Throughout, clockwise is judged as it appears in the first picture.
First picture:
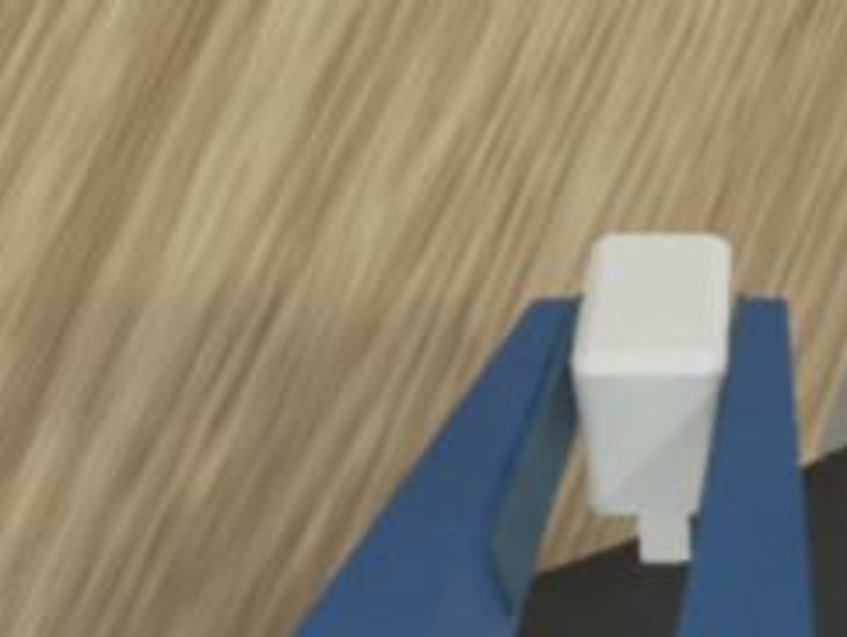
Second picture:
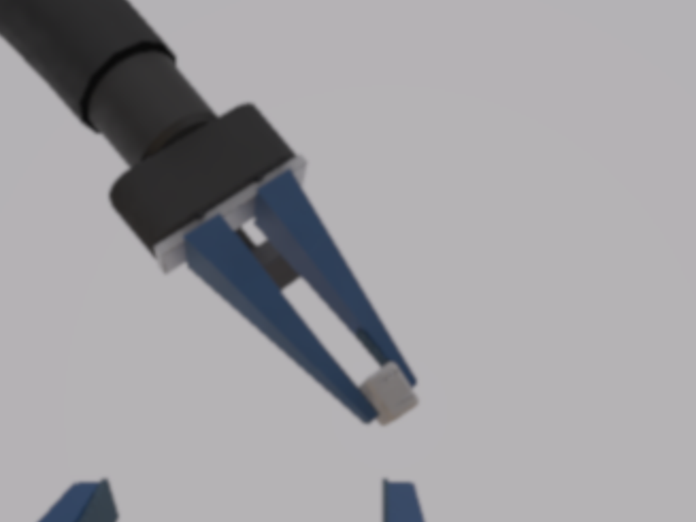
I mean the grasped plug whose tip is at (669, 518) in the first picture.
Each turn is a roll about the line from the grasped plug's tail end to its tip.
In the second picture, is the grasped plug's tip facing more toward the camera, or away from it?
Toward
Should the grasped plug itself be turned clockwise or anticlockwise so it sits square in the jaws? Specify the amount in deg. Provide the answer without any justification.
Clockwise, 5°
